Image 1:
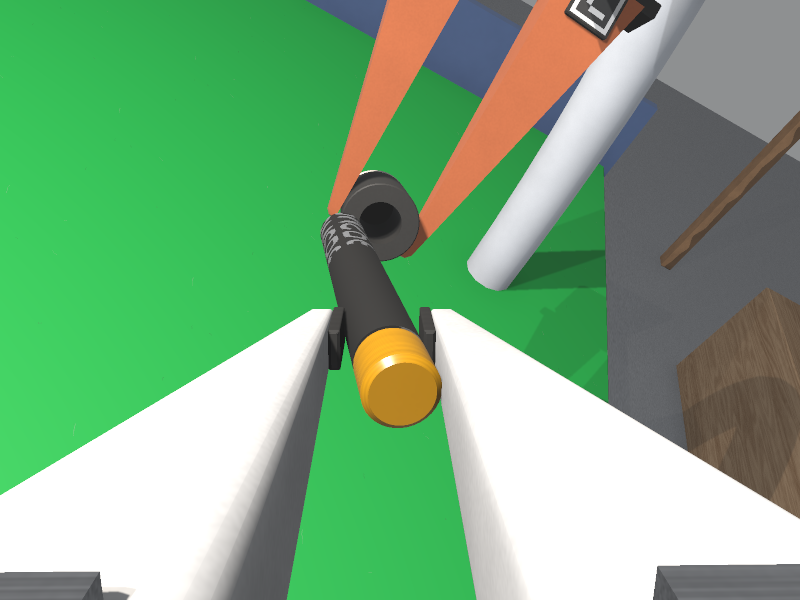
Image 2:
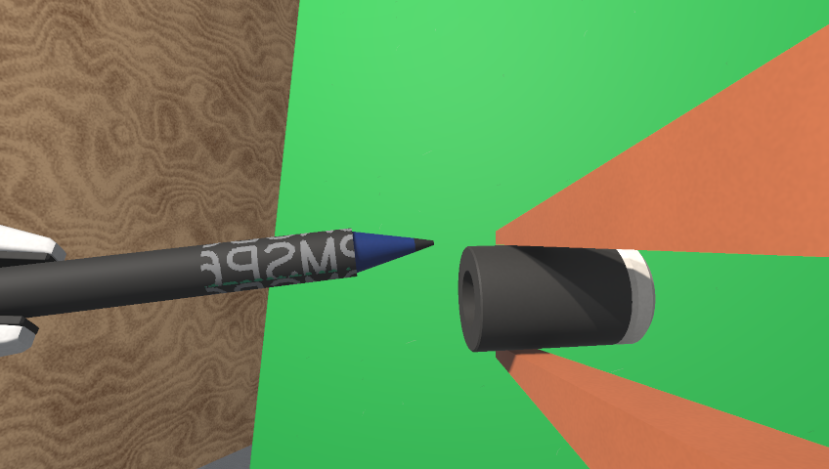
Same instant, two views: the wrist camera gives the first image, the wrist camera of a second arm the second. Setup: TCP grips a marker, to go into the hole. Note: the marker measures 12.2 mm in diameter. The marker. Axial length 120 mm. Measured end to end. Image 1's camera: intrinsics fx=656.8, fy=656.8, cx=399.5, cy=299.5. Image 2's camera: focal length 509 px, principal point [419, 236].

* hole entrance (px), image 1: [380, 223]
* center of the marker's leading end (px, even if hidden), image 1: [336, 218]
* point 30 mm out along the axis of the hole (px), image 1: [386, 242]
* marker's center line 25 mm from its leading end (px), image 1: [343, 237]
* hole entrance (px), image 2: [468, 298]
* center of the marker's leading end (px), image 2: [433, 242]
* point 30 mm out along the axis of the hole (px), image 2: [345, 303]
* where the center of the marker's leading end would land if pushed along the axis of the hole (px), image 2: [462, 242]
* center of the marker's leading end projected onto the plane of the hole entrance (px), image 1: [336, 214]

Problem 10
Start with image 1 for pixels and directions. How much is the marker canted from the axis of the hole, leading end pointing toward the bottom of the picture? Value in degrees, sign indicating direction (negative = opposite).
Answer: -2

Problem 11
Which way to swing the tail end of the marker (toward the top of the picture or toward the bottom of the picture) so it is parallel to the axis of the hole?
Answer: up

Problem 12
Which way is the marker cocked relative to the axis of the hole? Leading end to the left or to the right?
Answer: left

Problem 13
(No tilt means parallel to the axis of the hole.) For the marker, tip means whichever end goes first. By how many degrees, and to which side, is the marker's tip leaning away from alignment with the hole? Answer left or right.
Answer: 5 degrees, left

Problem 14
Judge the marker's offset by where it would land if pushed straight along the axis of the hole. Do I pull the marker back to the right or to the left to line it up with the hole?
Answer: right

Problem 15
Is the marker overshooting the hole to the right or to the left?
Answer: left

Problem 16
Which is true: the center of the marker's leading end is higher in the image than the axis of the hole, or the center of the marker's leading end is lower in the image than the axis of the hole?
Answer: higher

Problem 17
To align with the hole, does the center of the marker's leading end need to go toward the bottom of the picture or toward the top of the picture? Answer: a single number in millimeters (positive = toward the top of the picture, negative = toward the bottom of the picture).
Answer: -3.2

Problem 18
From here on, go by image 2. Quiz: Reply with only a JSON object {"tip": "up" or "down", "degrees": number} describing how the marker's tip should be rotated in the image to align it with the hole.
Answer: {"tip": "down", "degrees": 5}
